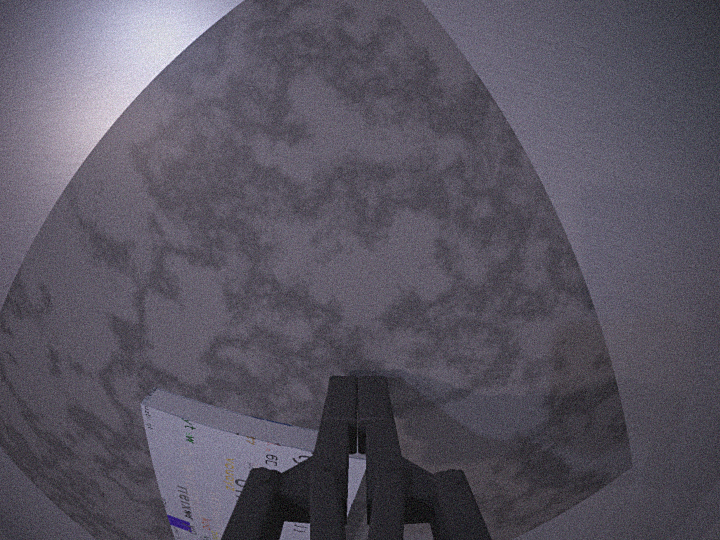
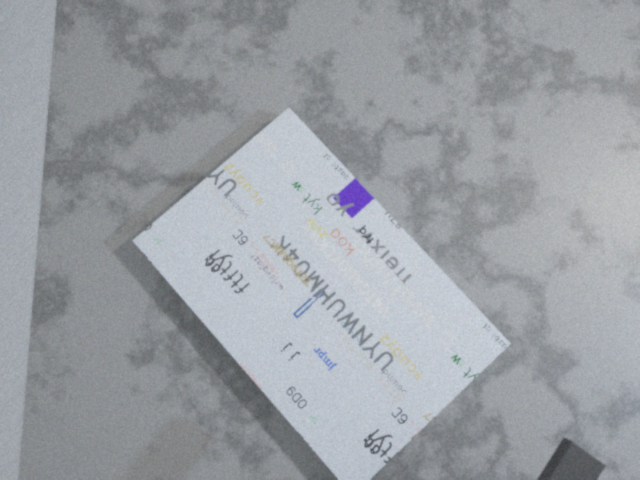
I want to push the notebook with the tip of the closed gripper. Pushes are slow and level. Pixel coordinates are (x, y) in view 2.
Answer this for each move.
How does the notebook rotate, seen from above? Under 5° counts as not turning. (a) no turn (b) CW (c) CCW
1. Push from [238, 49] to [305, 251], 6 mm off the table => a
